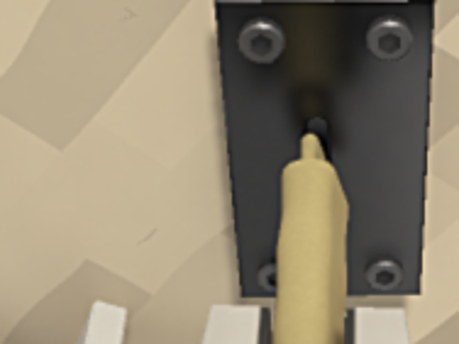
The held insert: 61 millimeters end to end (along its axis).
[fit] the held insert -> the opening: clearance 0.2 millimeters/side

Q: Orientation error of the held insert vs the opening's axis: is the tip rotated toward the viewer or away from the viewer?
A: toward
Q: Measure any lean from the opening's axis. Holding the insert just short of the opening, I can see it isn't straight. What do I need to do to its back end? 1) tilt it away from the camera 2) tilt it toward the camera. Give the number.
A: 2
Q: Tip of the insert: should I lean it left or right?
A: Left.
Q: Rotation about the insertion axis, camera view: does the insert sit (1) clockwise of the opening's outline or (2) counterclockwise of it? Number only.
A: 2
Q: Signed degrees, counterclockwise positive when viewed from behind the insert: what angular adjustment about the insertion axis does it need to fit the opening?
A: -14
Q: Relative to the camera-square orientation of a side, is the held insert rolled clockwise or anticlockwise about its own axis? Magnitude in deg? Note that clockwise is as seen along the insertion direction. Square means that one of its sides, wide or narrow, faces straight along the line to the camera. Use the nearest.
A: anticlockwise, 17°
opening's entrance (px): (317, 150)
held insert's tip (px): (317, 158)
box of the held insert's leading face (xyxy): [300, 133, 332, 181]
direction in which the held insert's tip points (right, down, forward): [0.01, -0.75, 0.66]
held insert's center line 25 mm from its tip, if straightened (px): (317, 290)
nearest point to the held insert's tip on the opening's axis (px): (317, 158)
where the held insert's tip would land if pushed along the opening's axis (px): (317, 150)
